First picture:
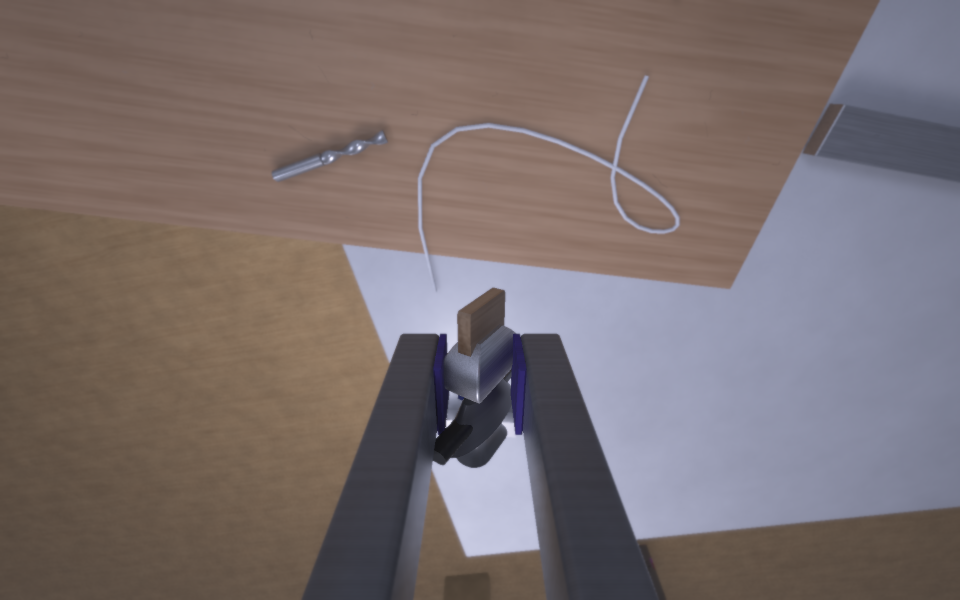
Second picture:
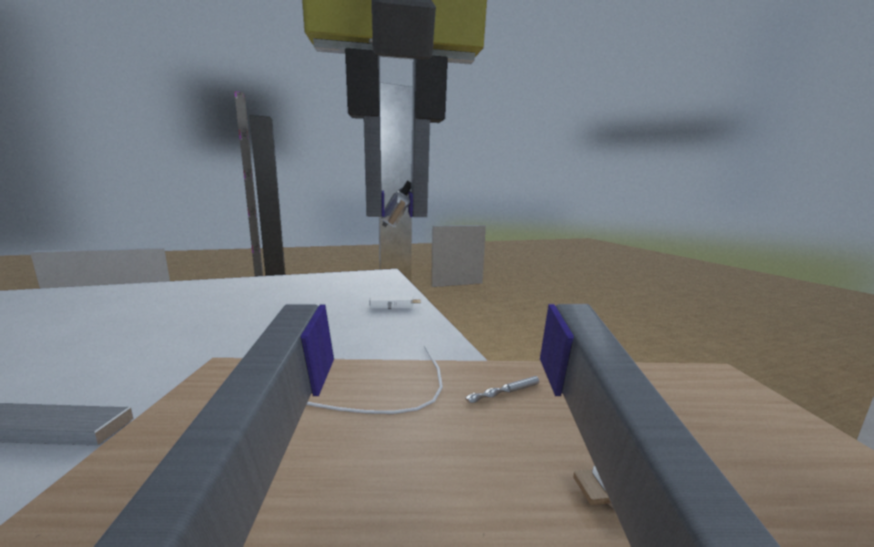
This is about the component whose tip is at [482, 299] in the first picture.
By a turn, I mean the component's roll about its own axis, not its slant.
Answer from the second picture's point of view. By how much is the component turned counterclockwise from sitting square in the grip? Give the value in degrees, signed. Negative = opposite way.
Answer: -31
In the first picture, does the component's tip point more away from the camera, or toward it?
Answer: Toward
